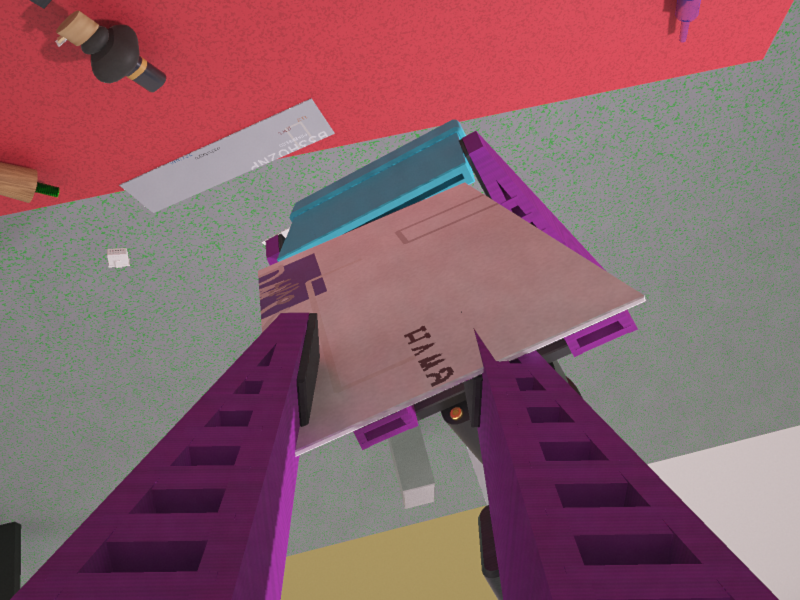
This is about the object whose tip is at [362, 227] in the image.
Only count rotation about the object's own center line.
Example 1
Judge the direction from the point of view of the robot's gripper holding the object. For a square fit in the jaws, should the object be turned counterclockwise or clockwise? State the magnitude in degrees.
clockwise, 20.7°
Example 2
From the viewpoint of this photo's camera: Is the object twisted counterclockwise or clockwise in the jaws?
counterclockwise
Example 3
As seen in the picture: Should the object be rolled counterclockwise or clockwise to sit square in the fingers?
clockwise
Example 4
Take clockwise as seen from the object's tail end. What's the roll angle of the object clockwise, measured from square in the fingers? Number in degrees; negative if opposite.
-20.7
